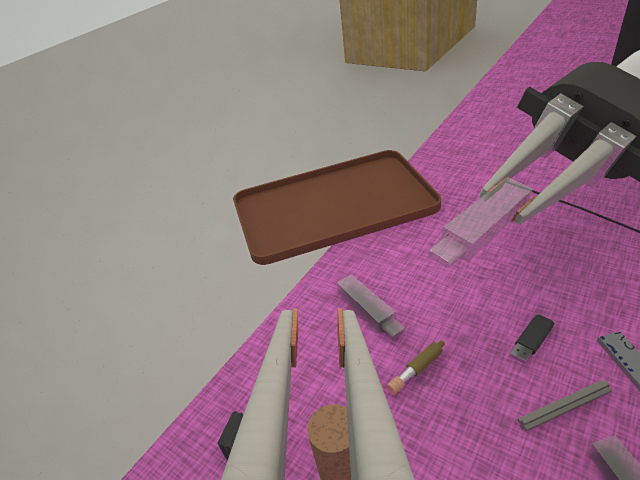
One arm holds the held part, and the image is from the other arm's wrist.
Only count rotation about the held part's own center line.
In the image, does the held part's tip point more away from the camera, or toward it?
Toward

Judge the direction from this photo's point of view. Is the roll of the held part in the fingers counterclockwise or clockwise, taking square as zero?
Counterclockwise
